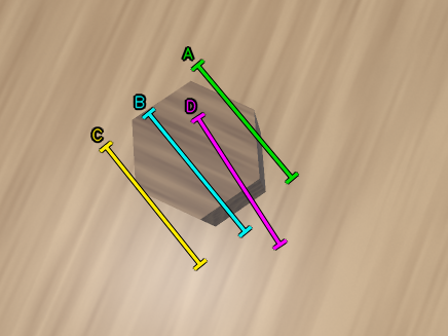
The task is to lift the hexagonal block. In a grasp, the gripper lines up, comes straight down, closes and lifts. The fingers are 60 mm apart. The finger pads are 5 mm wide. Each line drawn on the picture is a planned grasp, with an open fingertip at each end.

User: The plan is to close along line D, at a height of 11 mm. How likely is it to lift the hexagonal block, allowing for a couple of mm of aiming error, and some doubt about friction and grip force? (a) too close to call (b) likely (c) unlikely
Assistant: c
